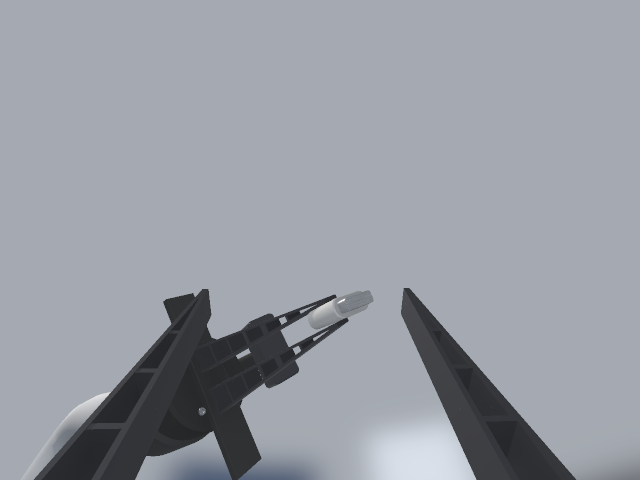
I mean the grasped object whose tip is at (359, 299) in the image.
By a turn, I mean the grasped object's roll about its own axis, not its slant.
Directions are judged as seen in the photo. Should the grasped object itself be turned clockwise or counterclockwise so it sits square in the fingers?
counterclockwise

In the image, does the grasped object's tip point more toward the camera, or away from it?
toward

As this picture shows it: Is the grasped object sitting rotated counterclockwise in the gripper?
no
